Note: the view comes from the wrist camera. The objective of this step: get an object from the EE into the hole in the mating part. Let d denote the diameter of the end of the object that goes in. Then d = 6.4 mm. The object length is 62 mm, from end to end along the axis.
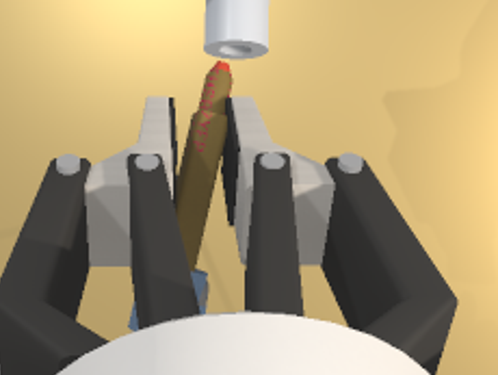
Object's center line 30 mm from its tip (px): (193, 190)
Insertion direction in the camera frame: [0.05, -0.97, 0.22]
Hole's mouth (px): (235, 50)
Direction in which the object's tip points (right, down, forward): [0.23, -0.97, 0.11]

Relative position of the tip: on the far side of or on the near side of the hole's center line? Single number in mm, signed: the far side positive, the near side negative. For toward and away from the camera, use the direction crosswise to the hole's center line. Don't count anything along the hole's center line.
-2.0
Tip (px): (223, 62)

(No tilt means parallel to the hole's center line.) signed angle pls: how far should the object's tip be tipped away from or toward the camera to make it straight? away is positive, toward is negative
+5°

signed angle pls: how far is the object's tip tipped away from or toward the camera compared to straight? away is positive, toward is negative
-5°
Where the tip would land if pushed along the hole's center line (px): (223, 47)
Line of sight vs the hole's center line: 73 degrees

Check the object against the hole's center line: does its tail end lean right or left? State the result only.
Left

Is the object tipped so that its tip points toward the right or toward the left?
Its tip points toward the right.
